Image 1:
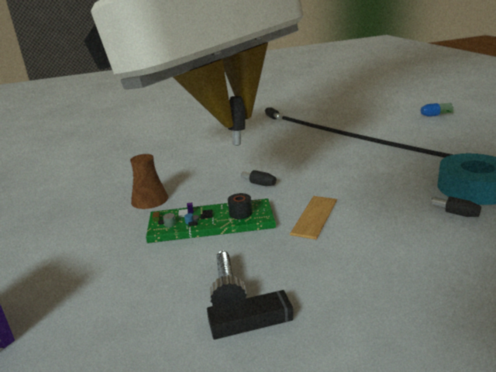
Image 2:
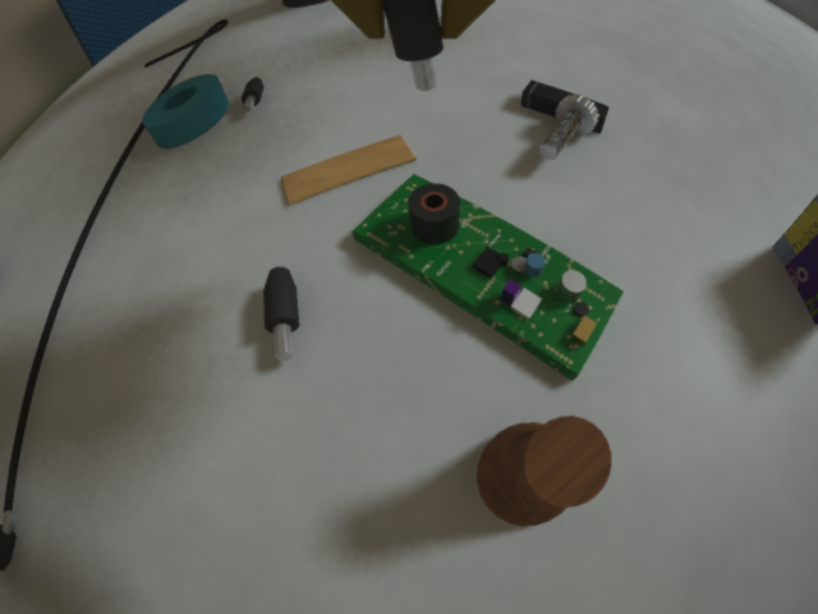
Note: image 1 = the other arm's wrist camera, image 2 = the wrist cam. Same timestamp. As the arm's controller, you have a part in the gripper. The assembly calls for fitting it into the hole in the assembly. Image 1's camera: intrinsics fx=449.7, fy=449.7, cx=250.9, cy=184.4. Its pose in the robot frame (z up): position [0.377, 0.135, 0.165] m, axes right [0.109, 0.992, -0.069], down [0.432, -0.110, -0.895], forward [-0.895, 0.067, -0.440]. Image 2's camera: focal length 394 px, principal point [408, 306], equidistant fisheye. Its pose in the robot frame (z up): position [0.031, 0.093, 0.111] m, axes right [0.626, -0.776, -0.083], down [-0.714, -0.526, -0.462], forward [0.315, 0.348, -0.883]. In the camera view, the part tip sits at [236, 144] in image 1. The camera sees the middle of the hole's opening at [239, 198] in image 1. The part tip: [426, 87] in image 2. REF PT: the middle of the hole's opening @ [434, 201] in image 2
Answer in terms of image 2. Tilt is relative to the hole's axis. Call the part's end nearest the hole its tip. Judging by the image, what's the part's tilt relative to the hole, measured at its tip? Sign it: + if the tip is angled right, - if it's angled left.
6°

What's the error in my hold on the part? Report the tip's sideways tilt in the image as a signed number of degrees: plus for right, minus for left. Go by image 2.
6°

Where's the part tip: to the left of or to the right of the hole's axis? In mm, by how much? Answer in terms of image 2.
Left, 0.2 mm
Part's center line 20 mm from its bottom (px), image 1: [236, 114]
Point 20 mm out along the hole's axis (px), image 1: [236, 172]
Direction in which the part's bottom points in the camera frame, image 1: [0.01, 0.93, 0.36]
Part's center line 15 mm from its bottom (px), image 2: [416, 35]
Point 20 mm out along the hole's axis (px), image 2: [431, 153]
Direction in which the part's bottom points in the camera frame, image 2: [0.19, 0.44, 0.88]
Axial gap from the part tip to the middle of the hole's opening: 40.6 mm
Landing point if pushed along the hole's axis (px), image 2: [433, 196]
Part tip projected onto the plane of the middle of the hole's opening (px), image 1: [241, 199]

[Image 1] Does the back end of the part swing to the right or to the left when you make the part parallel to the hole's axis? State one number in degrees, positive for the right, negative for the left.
-4
